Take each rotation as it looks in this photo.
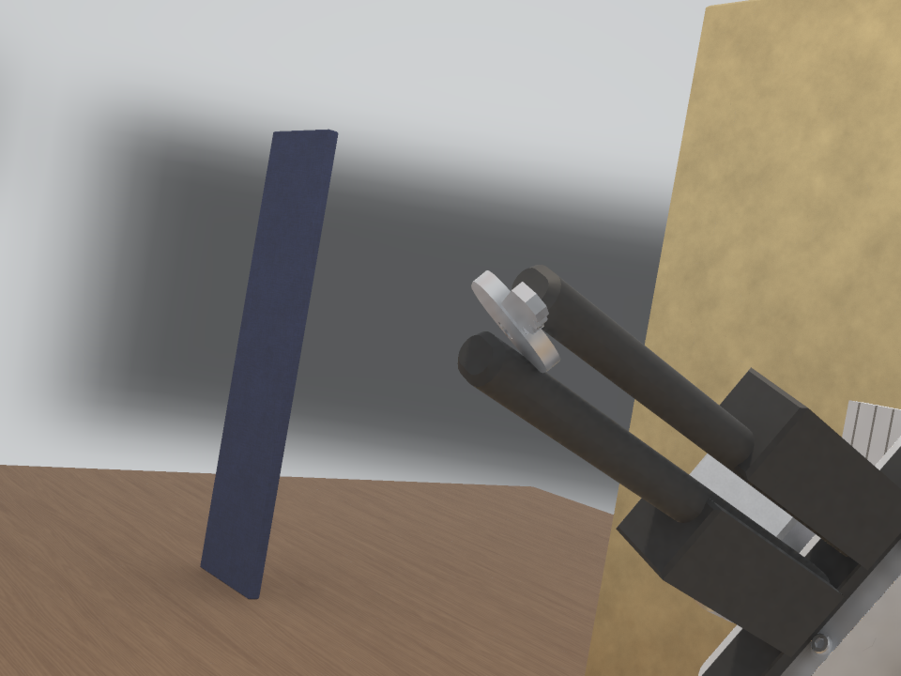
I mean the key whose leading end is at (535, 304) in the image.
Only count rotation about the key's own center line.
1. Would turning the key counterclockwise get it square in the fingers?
yes
